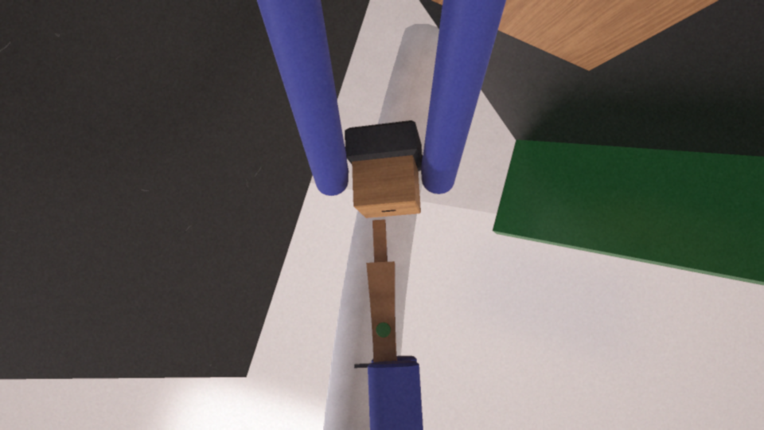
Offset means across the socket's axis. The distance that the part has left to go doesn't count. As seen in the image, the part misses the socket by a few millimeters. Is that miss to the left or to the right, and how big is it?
To the left, 3.0 mm

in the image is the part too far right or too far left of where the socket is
too far left

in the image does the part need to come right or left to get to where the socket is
right
